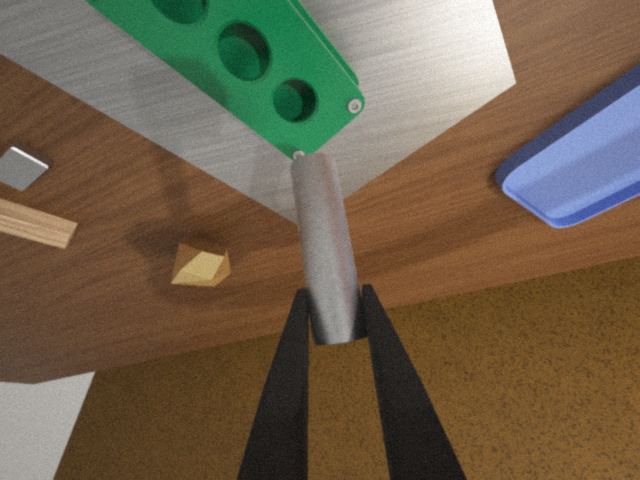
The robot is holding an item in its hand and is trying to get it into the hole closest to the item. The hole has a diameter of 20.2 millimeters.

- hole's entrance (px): x=294, y=104
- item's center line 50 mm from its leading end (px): x=333, y=293
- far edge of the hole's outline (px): x=296, y=124
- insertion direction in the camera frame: [-0.07, -0.81, 0.58]
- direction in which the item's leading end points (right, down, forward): [-0.15, -0.95, 0.28]
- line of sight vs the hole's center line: 27 degrees
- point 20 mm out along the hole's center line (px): x=295, y=128
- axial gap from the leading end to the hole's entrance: 39.0 mm
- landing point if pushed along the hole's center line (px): x=308, y=114
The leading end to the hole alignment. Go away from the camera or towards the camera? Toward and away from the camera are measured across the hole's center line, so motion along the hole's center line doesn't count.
towards
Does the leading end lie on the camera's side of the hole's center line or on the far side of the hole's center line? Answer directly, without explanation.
far side
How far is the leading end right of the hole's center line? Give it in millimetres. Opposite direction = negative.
+6.4
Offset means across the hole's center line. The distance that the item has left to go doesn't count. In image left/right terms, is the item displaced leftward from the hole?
No
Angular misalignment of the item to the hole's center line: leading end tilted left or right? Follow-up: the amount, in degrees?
left, 5 degrees
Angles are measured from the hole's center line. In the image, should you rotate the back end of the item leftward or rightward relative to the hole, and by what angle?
Leftward, 5°
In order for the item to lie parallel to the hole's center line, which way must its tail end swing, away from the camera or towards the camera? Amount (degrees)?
towards, 19 degrees
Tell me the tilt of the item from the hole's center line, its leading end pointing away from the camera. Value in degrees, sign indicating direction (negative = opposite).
-19
